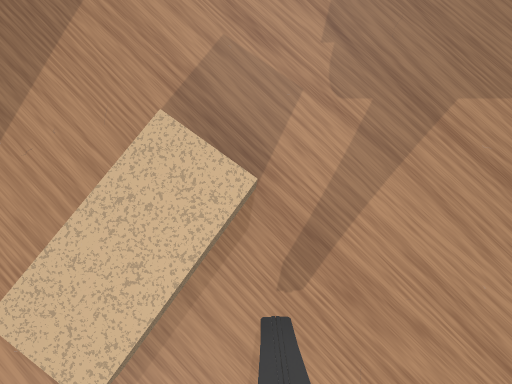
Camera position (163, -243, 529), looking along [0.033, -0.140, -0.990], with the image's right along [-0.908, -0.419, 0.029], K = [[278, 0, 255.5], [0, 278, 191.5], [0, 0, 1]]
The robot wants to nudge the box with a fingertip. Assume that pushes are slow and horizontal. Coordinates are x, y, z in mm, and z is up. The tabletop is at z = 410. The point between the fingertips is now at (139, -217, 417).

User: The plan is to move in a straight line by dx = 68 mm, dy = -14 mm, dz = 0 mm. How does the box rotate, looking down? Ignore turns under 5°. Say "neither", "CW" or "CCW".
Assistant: CCW
